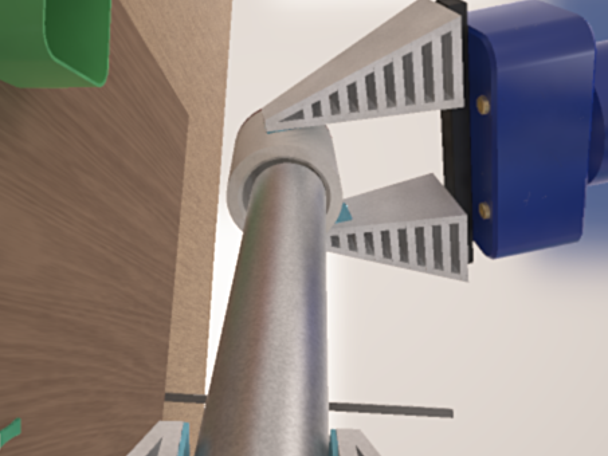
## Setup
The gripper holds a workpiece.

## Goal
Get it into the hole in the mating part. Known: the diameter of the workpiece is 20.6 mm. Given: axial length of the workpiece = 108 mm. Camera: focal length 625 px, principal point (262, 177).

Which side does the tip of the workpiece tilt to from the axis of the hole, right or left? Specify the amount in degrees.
Right, 3 deg
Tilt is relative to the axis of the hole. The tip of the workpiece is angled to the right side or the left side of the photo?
It is angled to the right side.
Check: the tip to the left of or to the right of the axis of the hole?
Right
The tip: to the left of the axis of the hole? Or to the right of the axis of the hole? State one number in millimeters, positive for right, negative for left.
1
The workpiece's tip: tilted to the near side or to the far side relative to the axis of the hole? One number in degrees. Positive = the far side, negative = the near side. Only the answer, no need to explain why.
-1
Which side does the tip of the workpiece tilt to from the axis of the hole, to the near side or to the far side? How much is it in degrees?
Near side, 1 deg
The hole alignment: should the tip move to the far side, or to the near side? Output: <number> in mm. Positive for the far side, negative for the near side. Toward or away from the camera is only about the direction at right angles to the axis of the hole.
4
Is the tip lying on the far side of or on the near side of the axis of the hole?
Near side
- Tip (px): (288, 196)
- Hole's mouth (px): (284, 198)
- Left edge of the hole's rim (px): (242, 199)
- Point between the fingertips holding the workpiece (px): (258, 449)
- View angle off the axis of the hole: 27 deg
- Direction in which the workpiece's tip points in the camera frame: [0.08, -0.44, 0.89]
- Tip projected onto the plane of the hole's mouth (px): (288, 187)
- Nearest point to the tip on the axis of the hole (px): (284, 208)
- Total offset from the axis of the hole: 4 mm
